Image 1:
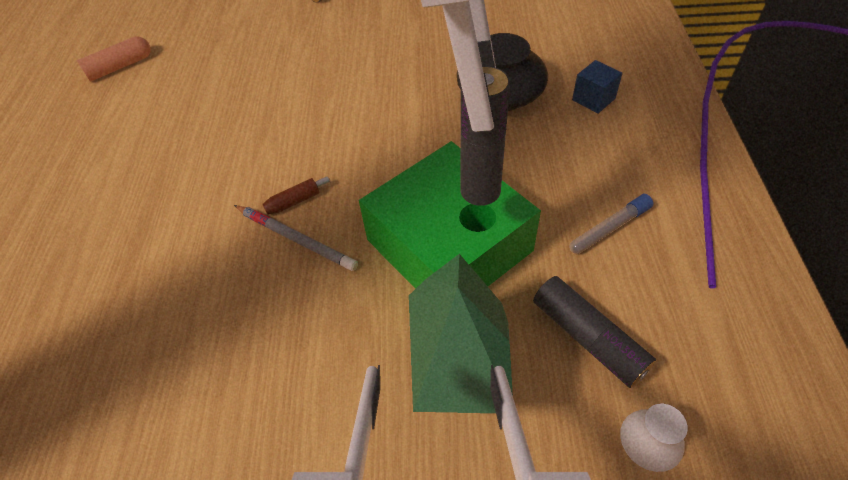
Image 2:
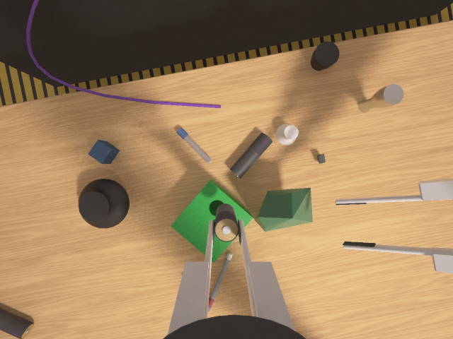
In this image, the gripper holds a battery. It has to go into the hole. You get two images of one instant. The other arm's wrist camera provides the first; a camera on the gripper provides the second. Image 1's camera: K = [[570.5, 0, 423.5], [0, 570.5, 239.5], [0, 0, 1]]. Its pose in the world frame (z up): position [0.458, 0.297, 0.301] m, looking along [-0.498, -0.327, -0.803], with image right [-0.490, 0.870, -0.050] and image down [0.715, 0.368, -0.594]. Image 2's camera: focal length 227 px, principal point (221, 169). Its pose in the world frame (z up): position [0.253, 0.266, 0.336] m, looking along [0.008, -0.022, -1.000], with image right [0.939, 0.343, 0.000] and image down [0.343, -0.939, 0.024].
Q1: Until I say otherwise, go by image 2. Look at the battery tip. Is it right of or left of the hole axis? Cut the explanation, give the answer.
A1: Right
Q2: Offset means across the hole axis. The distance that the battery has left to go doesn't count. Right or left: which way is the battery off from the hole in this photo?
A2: It's off to the right.
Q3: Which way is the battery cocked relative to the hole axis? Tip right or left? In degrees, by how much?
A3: 0°
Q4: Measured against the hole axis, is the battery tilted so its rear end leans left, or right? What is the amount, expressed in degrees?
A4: 0°
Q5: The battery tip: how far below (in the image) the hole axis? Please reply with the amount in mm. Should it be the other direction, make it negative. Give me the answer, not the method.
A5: -1.7
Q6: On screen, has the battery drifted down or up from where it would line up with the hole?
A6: Up
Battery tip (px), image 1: (480, 190)
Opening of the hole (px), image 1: (477, 217)
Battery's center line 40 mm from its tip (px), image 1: (483, 133)
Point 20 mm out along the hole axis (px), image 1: (478, 194)
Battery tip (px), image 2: (225, 212)
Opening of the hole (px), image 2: (217, 208)
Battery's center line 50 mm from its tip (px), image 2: (226, 223)
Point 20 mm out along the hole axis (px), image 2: (216, 211)
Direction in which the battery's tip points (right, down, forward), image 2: [0.00, -0.02, 1.00]
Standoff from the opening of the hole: 34.8 mm
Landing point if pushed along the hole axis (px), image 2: (224, 206)
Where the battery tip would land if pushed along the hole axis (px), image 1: (478, 231)
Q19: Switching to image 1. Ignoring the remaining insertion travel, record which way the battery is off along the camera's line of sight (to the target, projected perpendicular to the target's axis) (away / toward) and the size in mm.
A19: Toward, 10.2 mm
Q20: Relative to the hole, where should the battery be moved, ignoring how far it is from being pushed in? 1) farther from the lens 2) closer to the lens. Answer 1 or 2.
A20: 1
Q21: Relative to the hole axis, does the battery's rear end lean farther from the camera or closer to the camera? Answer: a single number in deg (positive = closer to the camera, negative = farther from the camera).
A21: 0
